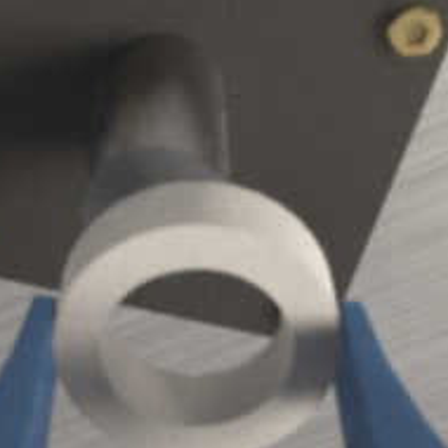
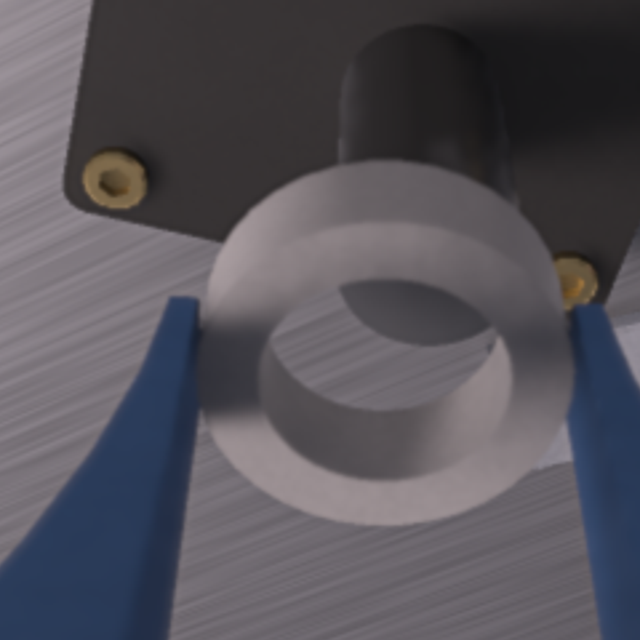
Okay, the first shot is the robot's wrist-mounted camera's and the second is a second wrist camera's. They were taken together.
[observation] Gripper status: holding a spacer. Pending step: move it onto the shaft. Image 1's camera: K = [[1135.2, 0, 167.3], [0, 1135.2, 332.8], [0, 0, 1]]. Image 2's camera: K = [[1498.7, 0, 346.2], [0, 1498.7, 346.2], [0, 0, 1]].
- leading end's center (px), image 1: [195, 301]
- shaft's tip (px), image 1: [156, 214]
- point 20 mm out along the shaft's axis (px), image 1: [152, 321]
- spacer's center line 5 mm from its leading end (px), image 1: [196, 329]
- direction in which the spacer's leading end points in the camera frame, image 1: [0.01, -0.56, 0.83]
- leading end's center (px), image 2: [383, 316]
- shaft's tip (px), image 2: [431, 267]
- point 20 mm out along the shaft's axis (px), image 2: [441, 411]
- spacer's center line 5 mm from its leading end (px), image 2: [384, 354]
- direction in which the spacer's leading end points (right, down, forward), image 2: [0.01, -0.58, 0.82]
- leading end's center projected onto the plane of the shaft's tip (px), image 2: [382, 235]
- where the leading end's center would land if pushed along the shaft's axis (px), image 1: [194, 239]
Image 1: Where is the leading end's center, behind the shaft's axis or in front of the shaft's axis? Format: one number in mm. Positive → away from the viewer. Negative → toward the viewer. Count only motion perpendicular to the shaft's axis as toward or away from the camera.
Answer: 3.0
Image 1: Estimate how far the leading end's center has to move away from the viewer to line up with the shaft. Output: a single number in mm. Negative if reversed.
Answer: -3.0
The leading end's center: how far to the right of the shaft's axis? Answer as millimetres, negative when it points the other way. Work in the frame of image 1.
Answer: 4.2
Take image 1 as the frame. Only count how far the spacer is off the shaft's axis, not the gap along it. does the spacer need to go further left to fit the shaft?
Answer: yes
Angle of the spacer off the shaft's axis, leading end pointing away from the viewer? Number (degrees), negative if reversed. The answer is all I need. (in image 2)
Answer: -1
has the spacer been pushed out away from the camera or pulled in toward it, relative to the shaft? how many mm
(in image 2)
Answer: pulled in toward the camera, 3.3 mm
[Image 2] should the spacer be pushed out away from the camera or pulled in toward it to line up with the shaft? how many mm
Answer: pushed out away from the camera, 3.3 mm
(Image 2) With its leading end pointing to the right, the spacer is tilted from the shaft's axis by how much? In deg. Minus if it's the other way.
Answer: 0
